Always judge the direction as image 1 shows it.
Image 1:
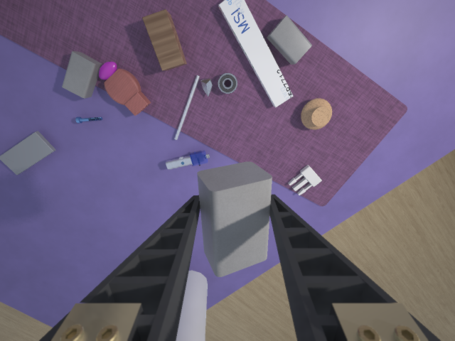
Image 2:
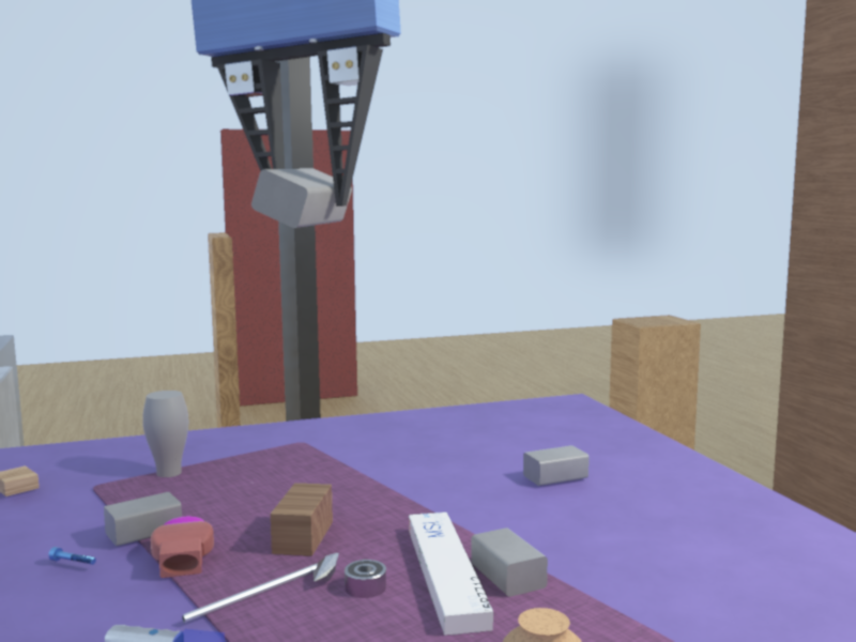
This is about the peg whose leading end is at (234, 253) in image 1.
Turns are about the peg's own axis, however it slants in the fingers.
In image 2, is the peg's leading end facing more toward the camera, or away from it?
Toward

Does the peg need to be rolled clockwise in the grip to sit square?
Yes

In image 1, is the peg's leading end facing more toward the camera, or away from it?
Away

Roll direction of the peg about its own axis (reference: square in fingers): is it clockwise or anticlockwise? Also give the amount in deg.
24° anticlockwise
